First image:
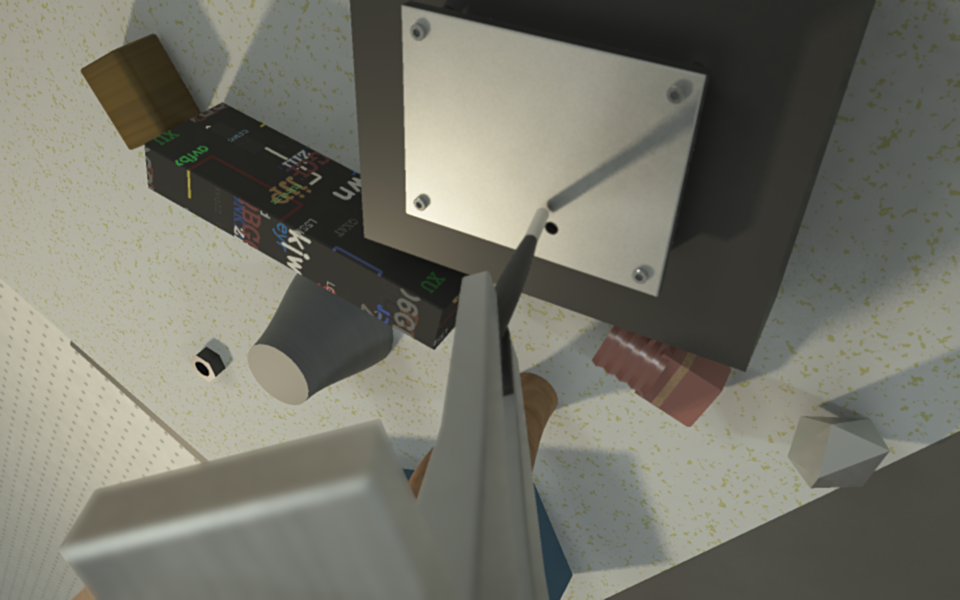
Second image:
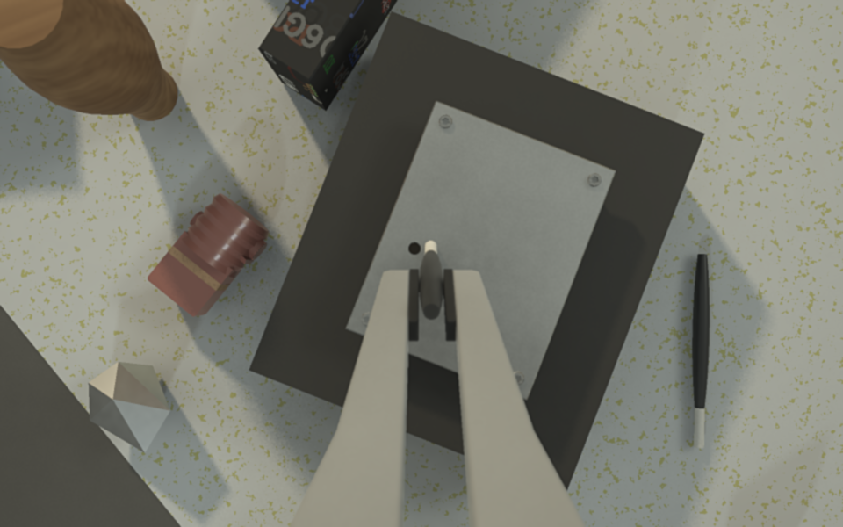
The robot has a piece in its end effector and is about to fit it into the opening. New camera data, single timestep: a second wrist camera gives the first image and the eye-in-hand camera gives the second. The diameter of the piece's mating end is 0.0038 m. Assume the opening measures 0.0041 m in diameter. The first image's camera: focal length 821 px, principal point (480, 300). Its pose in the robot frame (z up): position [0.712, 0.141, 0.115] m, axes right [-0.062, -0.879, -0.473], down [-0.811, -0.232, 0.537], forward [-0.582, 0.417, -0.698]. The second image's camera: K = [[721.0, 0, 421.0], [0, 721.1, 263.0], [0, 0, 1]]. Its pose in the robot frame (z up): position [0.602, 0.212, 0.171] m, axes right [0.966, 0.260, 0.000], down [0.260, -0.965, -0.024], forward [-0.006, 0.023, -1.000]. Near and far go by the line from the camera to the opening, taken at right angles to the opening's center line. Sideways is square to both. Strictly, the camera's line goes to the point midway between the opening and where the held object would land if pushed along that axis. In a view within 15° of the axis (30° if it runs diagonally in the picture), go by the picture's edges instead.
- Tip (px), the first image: (542, 213)
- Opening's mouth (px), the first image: (551, 228)
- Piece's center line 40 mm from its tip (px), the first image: (507, 292)
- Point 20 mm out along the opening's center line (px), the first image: (519, 265)
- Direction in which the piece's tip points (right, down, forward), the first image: [0.26, -0.54, 0.80]
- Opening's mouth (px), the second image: (414, 248)
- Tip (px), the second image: (430, 246)
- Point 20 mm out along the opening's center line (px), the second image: (413, 245)
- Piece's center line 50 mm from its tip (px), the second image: (431, 283)
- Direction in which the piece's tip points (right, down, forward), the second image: [0.01, -0.21, 0.98]
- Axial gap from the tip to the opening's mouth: 1 mm
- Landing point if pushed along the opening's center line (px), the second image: (430, 246)
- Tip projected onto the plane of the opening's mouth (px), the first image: (544, 211)
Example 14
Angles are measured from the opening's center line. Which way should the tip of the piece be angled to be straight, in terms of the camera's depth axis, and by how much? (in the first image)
Toward the camera, 10°
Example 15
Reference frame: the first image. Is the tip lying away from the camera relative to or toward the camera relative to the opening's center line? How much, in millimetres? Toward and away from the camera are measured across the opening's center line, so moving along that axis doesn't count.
Toward, 3 mm
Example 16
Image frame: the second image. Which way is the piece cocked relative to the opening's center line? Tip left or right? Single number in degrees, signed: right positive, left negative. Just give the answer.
1
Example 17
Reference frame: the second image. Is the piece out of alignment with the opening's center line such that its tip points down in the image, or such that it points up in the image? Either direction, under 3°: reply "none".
Up
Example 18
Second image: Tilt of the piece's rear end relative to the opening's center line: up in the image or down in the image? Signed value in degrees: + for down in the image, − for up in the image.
13
